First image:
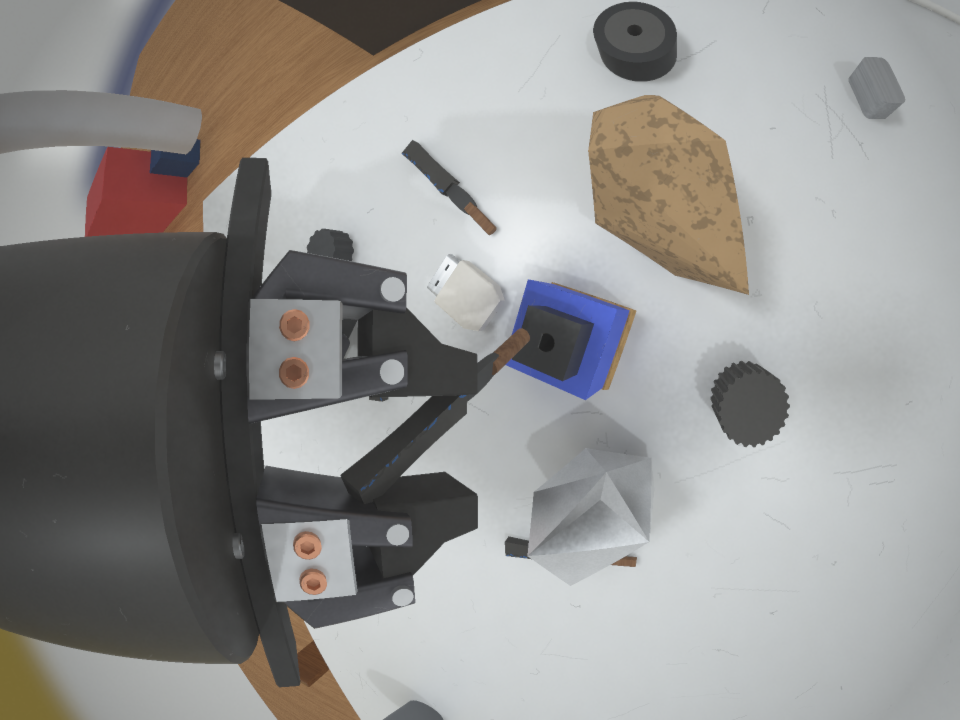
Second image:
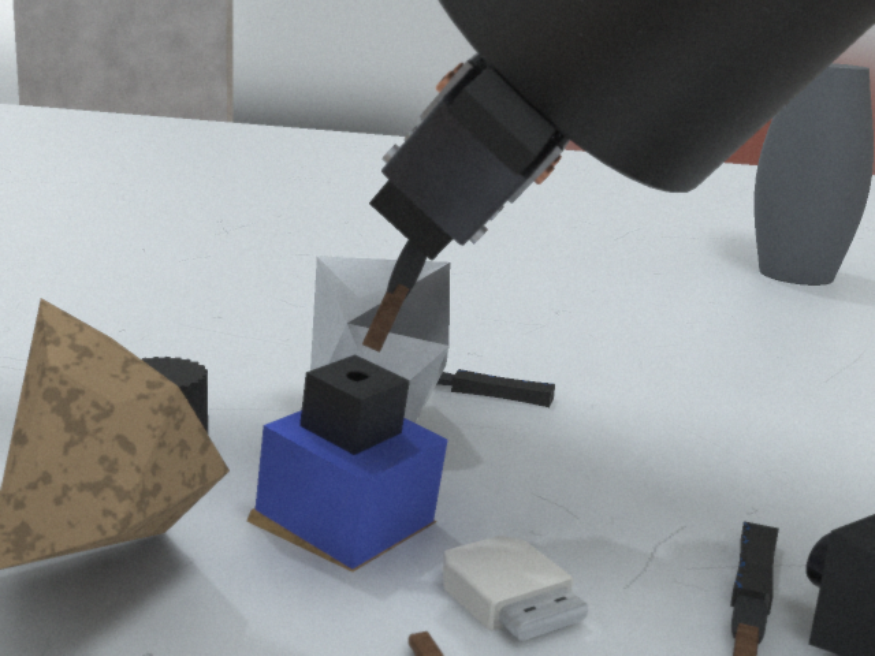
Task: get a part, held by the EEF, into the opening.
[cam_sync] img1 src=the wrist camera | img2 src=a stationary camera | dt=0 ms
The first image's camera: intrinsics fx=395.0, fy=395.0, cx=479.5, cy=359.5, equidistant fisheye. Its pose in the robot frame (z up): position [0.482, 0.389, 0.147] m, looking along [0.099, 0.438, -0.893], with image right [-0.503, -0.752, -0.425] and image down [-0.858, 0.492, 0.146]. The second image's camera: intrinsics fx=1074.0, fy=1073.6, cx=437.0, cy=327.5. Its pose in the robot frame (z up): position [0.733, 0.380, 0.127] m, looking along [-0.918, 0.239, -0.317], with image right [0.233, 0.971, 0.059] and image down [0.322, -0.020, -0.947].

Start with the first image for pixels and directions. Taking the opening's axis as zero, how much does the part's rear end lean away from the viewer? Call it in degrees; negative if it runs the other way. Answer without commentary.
14.4

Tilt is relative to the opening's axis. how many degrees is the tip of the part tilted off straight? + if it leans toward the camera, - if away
+14.4°

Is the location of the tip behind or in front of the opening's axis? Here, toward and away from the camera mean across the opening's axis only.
behind

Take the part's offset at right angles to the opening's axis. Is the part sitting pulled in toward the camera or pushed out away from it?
Pushed out away from the camera, 2.7 mm.
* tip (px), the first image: (522, 335)
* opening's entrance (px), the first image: (545, 342)
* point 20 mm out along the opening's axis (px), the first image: (517, 347)
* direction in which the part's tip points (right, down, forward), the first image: [0.59, -0.53, 0.61]
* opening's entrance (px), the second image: (358, 376)
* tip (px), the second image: (370, 348)
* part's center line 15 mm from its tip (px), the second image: (397, 292)
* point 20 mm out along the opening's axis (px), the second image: (368, 301)
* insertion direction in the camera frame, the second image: [-0.15, 0.91, 0.38]
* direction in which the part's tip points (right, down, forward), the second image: [-0.42, 0.91, -0.03]
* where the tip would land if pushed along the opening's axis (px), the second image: (366, 383)
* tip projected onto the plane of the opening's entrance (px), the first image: (535, 333)

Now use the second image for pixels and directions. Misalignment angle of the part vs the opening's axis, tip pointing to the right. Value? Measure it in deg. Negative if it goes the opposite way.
-17.1

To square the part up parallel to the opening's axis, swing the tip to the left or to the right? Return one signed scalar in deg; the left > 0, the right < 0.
-17.1
